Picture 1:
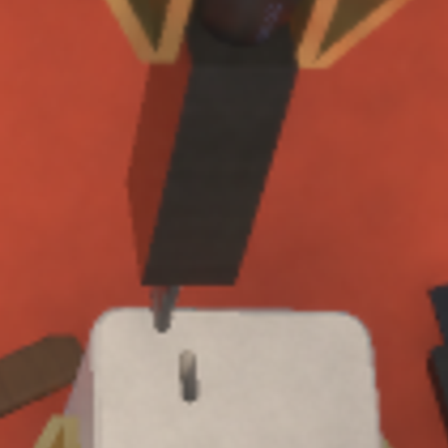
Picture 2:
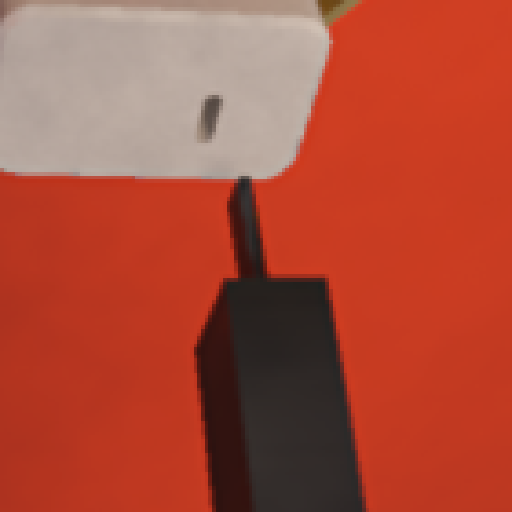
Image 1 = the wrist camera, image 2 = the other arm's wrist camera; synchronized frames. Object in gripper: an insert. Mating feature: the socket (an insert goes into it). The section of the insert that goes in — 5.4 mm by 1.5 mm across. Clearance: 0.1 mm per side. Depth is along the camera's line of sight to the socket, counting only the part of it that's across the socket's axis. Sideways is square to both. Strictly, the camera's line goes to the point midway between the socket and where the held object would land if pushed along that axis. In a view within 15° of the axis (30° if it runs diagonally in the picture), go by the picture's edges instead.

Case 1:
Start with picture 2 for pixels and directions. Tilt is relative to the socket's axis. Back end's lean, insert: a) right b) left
b
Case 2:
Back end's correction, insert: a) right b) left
a
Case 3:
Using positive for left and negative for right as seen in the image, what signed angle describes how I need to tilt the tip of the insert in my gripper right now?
4°
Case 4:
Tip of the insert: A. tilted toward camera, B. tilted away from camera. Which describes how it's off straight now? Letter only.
A
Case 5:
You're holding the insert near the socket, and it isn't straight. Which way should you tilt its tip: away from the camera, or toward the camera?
away
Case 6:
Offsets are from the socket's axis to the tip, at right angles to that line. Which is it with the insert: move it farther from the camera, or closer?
Move it closer to the camera, 6 mm.
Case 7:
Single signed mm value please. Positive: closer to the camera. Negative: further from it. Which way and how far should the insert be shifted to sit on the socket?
6
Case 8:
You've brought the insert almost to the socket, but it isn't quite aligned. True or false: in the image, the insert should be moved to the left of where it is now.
True
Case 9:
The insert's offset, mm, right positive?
1 mm
